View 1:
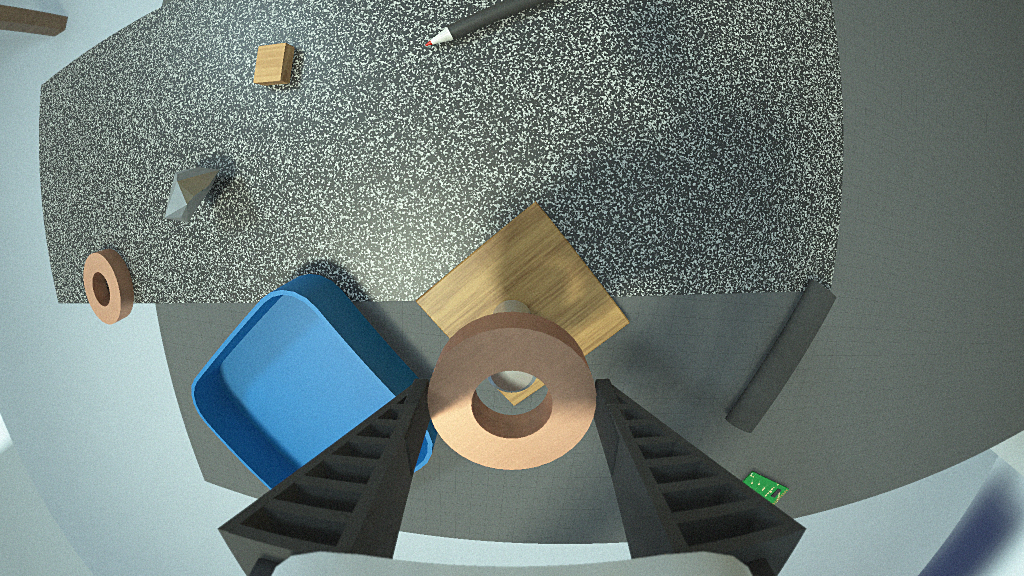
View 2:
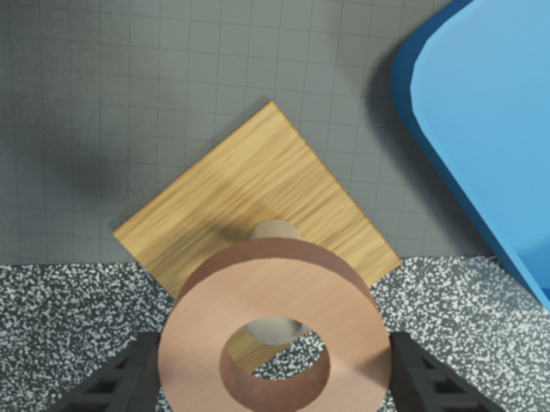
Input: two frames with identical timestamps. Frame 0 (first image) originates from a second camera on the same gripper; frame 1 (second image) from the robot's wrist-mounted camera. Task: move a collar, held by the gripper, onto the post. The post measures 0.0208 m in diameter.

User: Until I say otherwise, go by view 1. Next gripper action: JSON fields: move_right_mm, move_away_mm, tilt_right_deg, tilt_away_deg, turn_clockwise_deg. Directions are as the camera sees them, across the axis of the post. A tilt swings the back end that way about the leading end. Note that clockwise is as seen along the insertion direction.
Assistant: {"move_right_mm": 0.0, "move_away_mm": 0.4, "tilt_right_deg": 0, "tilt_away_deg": 0, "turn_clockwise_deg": 0}
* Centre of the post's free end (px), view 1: (511, 372)
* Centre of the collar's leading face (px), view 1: (511, 384)
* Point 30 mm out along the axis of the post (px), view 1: (511, 415)
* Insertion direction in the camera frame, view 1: [0.00, -0.28, 0.96]
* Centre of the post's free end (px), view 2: (275, 316)
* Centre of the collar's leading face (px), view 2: (274, 335)
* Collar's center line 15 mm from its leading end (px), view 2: (274, 366)
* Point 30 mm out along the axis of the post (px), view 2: (275, 376)
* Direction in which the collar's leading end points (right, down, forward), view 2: [0.00, -0.28, 0.96]
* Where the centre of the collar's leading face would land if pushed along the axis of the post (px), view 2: (274, 318)
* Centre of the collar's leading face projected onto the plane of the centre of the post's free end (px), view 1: (511, 371)
